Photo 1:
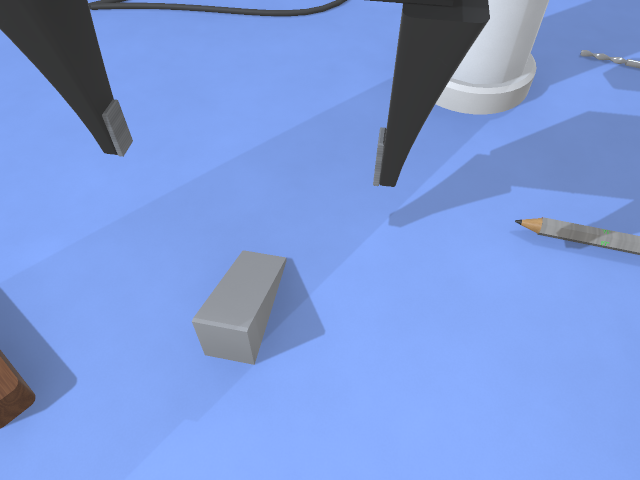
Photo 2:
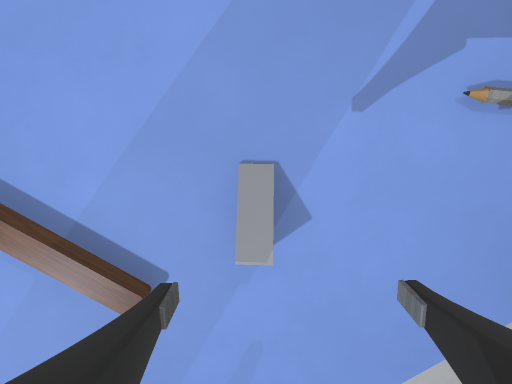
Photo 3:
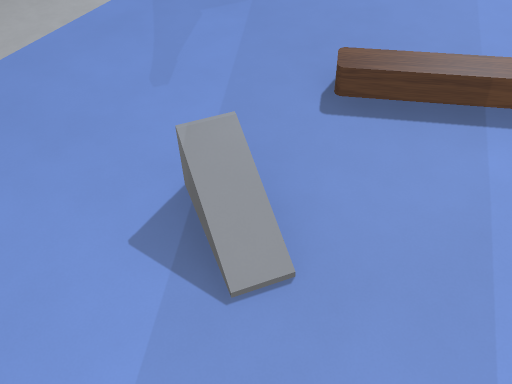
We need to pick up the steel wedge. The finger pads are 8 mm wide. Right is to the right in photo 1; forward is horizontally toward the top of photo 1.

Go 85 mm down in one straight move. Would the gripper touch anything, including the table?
No.
